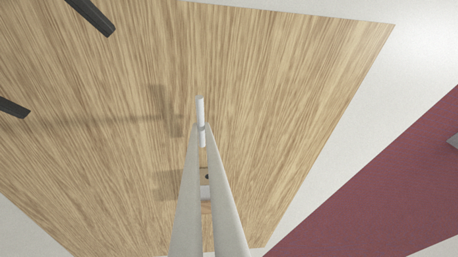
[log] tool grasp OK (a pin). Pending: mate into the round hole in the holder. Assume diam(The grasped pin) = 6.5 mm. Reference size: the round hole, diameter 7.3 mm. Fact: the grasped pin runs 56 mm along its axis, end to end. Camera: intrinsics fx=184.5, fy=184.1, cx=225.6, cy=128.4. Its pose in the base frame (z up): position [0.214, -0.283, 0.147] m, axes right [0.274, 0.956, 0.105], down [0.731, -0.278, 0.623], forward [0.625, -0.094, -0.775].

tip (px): [202, 145]
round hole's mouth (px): [208, 176]
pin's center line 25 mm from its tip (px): [201, 126]
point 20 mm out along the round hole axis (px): [207, 165]
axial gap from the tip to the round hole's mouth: 48.5 mm
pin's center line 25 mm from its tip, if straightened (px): [201, 124]
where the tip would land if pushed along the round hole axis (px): [203, 175]
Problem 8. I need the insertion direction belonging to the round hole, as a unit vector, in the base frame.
[0.95, -0.32, 0.00]
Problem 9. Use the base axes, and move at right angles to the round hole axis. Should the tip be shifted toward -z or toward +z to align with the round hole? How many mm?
1.5 mm +z
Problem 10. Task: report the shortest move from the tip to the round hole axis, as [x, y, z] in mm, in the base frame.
[1.6, 4.8, 1.5]
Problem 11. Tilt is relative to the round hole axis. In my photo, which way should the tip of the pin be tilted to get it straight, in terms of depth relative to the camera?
Toward the camera
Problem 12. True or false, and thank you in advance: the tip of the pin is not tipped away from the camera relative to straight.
False
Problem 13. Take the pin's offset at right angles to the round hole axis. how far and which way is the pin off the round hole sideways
5.1 mm left
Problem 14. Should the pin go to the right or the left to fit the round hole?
It should go to the right.
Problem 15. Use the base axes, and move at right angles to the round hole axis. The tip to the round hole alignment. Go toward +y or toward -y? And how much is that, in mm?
4.8 mm +y
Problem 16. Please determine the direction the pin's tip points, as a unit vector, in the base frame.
[0.95, -0.31, -0.09]
